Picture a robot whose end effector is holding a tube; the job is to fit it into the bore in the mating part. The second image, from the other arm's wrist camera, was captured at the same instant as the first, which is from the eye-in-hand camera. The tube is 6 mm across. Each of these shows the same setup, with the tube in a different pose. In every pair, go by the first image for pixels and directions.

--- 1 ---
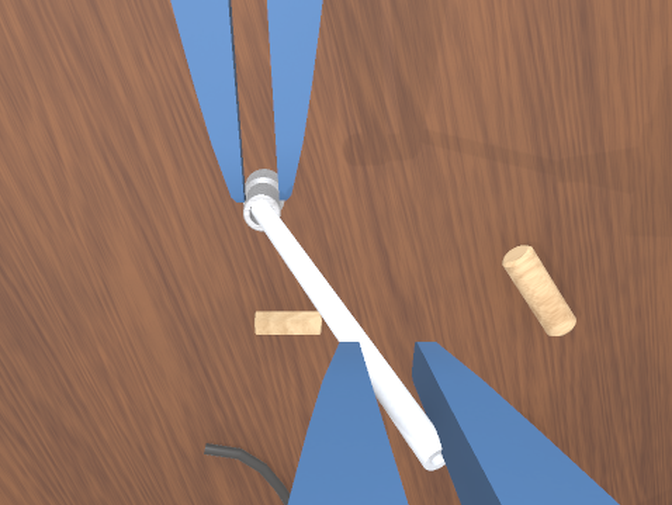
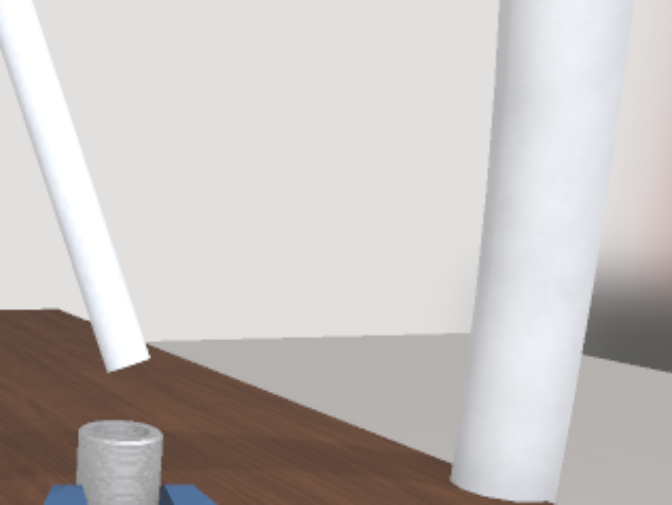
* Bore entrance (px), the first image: (261,213)

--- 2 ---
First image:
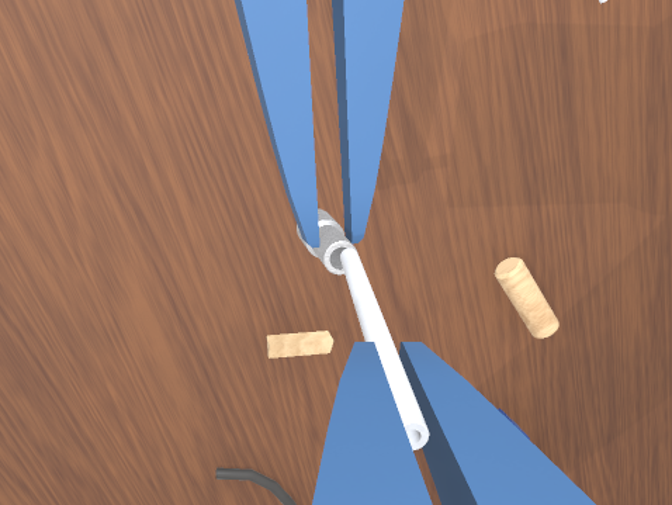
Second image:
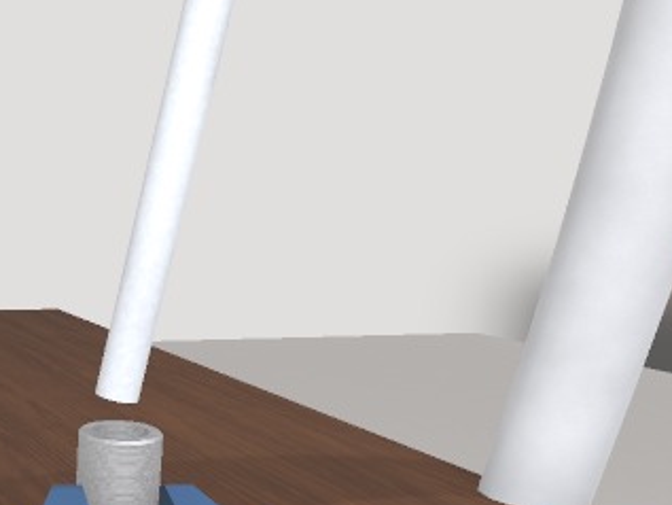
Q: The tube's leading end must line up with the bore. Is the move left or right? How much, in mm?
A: Left, 1.2 mm
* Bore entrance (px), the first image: (341,258)
